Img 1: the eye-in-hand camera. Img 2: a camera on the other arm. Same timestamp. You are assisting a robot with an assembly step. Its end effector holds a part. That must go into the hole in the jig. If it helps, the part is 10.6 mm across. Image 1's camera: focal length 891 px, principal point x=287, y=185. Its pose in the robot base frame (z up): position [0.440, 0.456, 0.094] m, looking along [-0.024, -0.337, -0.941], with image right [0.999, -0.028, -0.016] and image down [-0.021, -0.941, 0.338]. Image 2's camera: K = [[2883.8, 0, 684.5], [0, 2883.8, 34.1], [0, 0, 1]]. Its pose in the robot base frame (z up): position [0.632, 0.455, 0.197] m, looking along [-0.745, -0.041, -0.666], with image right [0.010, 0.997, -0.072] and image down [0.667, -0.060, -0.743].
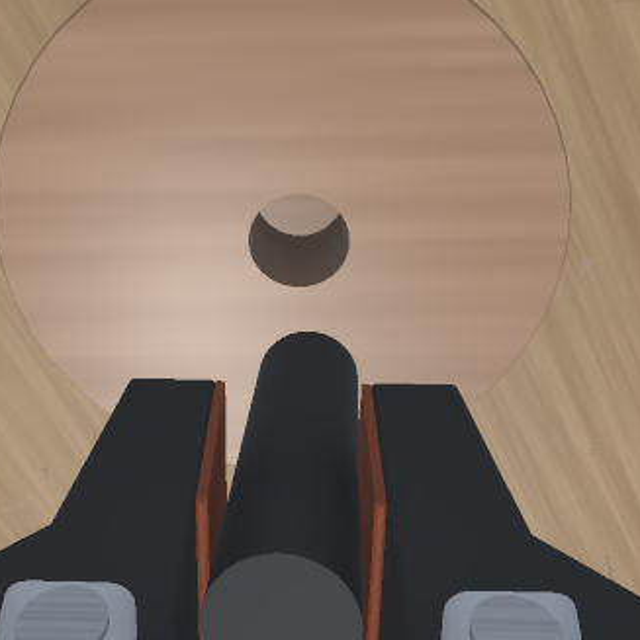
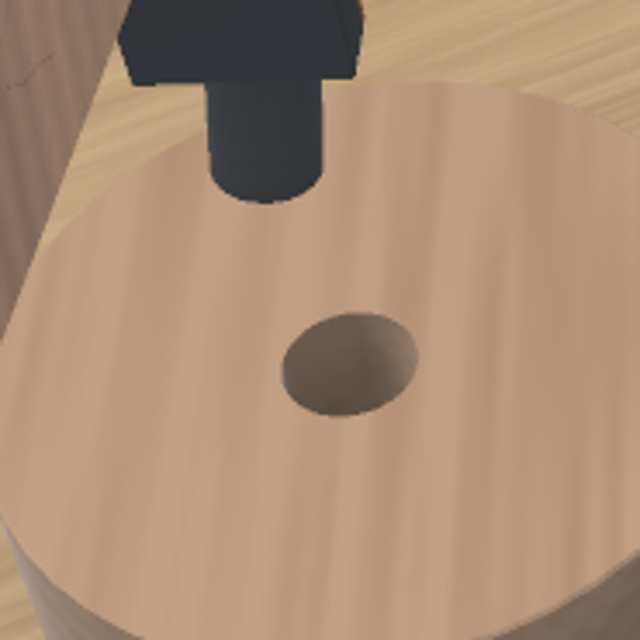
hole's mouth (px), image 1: x=299, y=241
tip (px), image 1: x=308, y=377
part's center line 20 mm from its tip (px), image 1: x=297, y=476
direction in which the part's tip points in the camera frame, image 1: [0.07, -0.21, 0.98]
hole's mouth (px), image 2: x=349, y=363
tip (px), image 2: x=266, y=165
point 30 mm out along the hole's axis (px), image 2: x=301, y=149
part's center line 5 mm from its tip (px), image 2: x=265, y=124
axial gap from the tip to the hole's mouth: 29 mm
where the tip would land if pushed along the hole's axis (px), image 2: x=316, y=373
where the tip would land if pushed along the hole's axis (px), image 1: x=307, y=263
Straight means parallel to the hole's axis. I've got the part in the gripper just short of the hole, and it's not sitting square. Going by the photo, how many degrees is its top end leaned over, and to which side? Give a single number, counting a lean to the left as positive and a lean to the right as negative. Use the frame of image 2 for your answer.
-8.1°
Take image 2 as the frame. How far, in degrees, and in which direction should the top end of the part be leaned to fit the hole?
8.1° to the left
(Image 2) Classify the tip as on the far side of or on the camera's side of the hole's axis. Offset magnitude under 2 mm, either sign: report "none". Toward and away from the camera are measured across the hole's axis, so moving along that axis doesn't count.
none
